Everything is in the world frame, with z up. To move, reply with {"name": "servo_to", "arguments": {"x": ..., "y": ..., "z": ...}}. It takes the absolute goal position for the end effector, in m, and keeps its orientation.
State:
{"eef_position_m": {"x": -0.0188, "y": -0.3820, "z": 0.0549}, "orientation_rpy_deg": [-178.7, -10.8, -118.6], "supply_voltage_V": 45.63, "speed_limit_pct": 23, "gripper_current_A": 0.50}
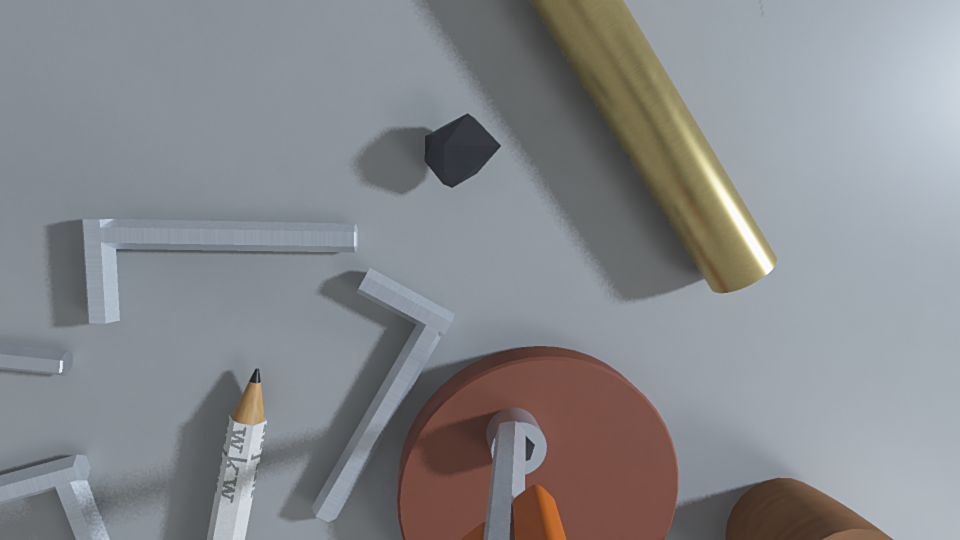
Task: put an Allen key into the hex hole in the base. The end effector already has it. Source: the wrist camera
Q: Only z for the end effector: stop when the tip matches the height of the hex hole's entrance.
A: {"name": "servo_to", "arguments": {"x": -0.0188, "y": -0.3820, "z": 0.0522}}

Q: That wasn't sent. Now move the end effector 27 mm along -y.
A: {"name": "servo_to", "arguments": {"x": -0.0188, "y": -0.4090, "z": 0.0549}}

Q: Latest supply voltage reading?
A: 45.63 V
